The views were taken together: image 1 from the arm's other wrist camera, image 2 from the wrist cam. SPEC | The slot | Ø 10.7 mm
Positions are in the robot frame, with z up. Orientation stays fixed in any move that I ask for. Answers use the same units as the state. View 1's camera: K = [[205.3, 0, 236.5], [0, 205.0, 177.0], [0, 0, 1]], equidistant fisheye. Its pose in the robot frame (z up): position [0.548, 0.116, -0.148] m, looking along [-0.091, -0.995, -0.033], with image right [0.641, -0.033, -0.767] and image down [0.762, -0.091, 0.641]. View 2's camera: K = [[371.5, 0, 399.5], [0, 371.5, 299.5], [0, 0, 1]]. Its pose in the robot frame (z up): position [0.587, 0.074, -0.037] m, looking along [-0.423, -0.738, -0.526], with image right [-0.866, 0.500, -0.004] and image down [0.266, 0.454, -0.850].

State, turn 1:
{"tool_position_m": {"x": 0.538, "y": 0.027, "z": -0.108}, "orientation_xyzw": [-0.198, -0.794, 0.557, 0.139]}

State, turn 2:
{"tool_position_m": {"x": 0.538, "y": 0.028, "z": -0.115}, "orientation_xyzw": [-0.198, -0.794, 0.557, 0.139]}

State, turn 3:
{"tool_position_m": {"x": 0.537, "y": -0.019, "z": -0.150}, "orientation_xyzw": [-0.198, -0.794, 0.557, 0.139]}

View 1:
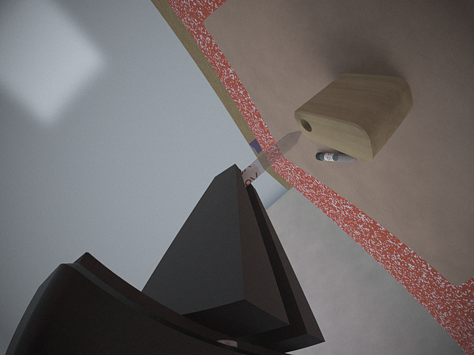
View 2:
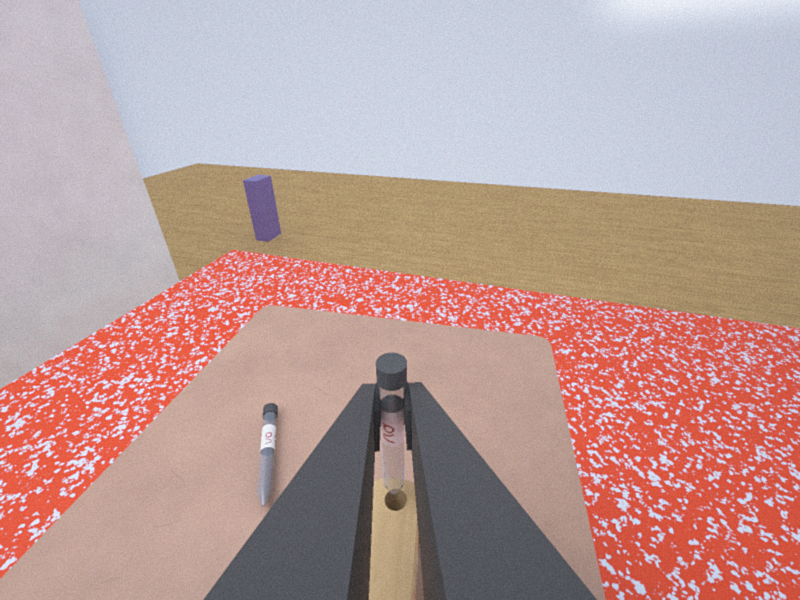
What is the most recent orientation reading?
[-0.198, -0.794, 0.557, 0.139]

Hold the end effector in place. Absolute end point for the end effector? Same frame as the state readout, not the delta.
{"x": 0.537, "y": -0.019, "z": -0.150}

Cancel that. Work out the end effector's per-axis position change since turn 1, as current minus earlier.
{"x": -0.001, "y": -0.046, "z": -0.042}

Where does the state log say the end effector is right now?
{"x": 0.537, "y": -0.019, "z": -0.150}

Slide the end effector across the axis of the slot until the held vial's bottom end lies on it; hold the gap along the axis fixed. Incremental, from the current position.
{"x": -0.001, "y": 0.000, "z": 0.000}
